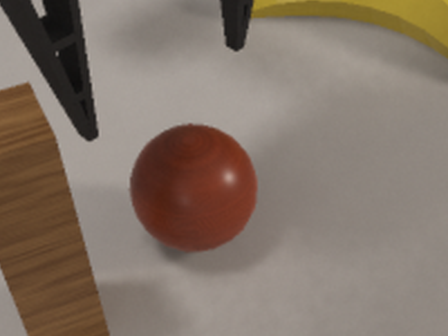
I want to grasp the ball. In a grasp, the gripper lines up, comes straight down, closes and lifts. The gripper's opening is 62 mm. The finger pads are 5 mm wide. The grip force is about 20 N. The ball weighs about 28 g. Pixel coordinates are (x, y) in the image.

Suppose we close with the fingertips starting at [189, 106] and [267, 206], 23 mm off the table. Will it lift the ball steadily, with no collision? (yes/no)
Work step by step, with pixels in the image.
Way in: clear.
The fingers overlap it by 16 mm from their tips.
They only catch its edge, so the first finger pushes it aside.
Answer: no
